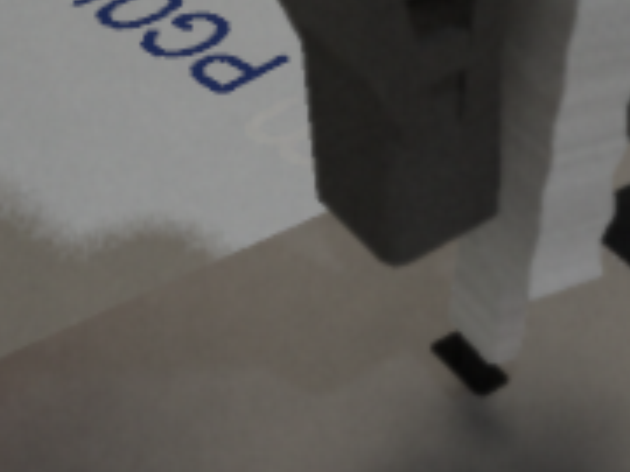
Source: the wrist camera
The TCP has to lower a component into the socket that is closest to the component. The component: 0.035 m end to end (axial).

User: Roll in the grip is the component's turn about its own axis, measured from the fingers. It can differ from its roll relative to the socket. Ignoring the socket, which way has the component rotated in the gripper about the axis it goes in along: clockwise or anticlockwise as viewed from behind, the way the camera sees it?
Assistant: clockwise
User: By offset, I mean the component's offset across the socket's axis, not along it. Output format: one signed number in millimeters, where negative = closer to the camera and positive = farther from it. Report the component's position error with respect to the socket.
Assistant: -1
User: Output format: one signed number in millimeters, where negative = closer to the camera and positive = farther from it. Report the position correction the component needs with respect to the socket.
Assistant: 1
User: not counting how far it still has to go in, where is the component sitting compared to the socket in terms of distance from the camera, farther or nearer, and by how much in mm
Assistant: nearer, 1 mm
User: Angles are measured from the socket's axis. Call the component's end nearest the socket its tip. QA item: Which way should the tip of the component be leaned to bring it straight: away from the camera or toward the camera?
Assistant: The tip should be leaned 6° away from the camera.
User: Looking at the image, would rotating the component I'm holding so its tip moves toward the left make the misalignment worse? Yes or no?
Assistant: Yes
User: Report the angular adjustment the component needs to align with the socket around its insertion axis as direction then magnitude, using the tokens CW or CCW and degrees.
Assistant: CCW 5
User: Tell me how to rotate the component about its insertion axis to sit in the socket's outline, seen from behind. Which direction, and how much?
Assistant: Counterclockwise, 5 degrees
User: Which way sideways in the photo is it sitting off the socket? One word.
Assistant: right
